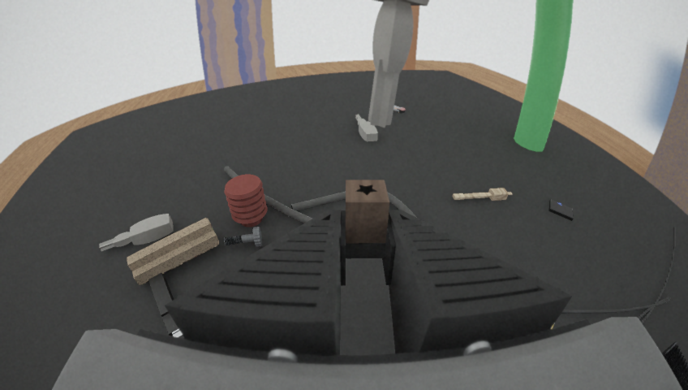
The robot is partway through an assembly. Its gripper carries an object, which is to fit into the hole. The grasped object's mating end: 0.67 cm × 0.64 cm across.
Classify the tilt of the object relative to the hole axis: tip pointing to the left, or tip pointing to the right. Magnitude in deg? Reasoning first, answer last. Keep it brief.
Tip at (378, 123)
30 mm back along its center line: (394, 18)
If it were straight, that would be at (382, 17)
The difference has a component of 12.4 px to the right
At about 3.88 px/mm, that's 12.4 / 3.88 = 3.2 mm
Its back end leans asin(3.2 / 30) = 6° that way, so its tip points to the left
Answer: 6 deg left
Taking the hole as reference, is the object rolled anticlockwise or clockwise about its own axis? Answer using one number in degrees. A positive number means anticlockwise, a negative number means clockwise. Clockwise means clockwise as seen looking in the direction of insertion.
23
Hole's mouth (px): (366, 189)
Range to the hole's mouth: 9.1 cm
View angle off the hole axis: 60 deg
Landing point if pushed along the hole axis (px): (375, 189)
